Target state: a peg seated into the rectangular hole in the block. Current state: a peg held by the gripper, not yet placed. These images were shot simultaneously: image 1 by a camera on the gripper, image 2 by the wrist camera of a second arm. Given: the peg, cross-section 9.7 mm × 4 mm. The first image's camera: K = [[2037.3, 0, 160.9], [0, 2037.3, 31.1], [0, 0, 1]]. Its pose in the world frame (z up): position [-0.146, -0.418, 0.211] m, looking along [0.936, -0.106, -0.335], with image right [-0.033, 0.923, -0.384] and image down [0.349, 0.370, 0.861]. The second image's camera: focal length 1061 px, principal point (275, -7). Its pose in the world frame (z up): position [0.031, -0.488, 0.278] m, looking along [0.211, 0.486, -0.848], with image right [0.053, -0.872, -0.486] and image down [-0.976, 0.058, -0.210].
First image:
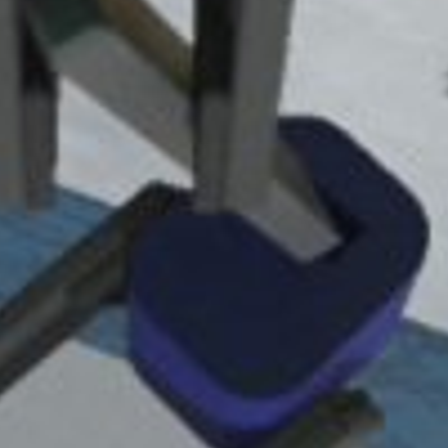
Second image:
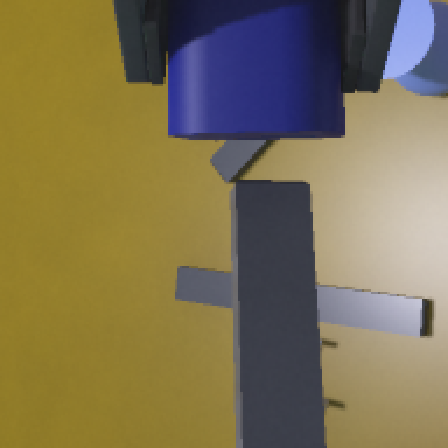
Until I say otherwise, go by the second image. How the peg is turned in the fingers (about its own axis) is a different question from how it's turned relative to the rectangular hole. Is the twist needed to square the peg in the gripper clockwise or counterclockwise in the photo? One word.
clockwise

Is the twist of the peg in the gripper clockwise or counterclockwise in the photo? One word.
counterclockwise

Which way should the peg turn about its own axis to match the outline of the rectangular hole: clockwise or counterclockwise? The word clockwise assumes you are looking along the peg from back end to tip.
counterclockwise

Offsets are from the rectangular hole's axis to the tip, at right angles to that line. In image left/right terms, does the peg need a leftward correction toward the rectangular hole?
No

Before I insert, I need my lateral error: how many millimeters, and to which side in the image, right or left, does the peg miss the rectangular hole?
0.7 mm, left

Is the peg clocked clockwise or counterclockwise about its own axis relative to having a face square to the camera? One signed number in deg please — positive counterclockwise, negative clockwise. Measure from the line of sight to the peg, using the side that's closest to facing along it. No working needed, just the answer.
-13

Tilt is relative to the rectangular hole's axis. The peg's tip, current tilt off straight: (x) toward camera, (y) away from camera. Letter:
y

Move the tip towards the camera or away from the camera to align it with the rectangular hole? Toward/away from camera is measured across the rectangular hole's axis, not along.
away

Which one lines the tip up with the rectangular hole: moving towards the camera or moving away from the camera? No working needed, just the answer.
away

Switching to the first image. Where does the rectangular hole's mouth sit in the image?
(310, 207)

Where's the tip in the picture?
(299, 207)

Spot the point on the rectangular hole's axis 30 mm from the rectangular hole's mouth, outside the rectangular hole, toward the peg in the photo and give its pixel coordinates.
(342, 81)

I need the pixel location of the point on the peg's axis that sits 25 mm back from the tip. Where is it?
(243, 156)

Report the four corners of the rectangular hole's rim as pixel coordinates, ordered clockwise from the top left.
(254, 187), (288, 155), (367, 228), (333, 261)

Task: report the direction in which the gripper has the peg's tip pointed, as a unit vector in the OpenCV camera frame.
[0.24, 0.24, 0.94]

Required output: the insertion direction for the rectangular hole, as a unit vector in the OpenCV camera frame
[-0.02, 0.43, 0.90]

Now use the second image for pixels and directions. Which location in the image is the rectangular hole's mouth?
(274, 137)

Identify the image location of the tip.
(269, 183)

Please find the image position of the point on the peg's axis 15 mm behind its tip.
(274, 302)

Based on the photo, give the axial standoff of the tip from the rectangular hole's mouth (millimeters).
6.0

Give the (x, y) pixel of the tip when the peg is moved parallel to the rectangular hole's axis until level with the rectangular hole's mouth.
(268, 136)

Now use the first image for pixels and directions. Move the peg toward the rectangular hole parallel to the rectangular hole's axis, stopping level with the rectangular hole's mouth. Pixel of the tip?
(294, 229)
